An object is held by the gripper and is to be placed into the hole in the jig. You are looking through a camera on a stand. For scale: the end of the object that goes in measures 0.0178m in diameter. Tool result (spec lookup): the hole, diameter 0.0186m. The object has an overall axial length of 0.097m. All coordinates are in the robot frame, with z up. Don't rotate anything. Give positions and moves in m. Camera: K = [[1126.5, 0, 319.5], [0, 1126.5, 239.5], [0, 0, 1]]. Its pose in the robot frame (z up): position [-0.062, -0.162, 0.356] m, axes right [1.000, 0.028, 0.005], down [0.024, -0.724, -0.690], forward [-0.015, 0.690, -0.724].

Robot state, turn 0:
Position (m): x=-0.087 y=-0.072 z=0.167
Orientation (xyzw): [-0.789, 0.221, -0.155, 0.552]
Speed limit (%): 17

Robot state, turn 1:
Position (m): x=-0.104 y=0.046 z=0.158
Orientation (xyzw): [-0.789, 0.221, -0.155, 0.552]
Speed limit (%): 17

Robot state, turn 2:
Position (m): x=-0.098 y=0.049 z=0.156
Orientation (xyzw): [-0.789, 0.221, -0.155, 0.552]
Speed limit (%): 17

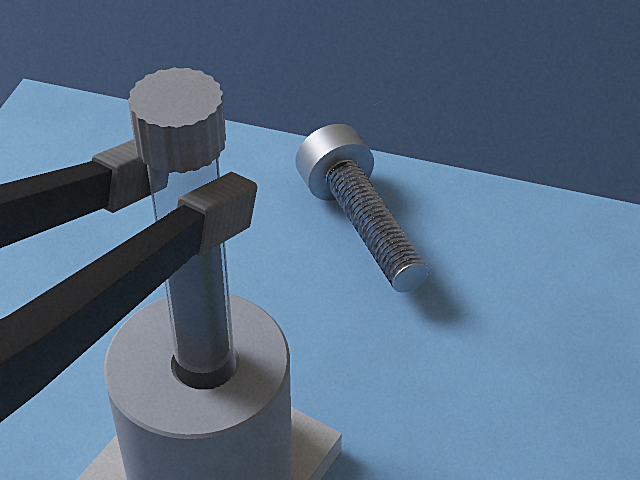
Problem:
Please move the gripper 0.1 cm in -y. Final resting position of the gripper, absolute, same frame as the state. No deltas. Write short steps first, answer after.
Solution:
Now at x=-0.098 y=0.049 z=0.156
Move by x=0.000 y=-0.001 z=0.000
x: -0.098 + 0.000 = -0.098
y: 0.049 - 0.001 = 0.048
z: 0.156 + 0.000 = 0.156
Answer: x=-0.098 y=0.048 z=0.156
